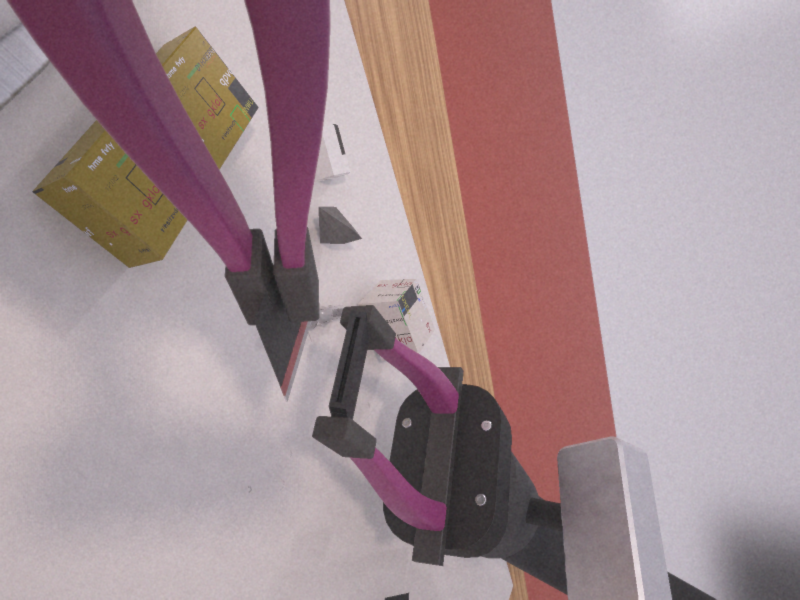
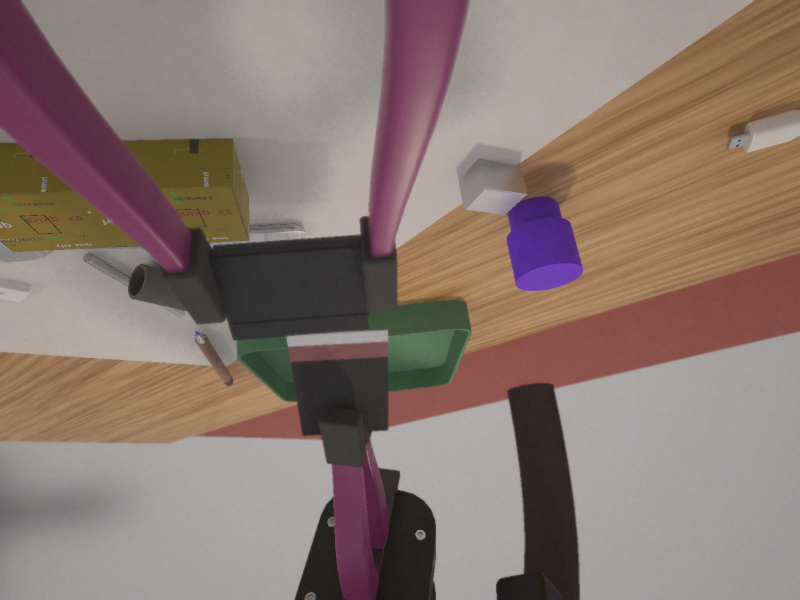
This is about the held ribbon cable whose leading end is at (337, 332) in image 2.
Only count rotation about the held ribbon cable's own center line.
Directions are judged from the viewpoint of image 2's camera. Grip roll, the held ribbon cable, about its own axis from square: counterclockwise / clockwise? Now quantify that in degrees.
15° counterclockwise
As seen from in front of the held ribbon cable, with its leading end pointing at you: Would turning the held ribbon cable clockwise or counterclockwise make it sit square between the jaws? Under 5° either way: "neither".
clockwise
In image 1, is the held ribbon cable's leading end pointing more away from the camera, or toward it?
away
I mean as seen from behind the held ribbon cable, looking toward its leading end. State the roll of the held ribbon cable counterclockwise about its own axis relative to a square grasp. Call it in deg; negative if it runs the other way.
-15
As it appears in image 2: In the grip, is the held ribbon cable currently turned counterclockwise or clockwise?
counterclockwise
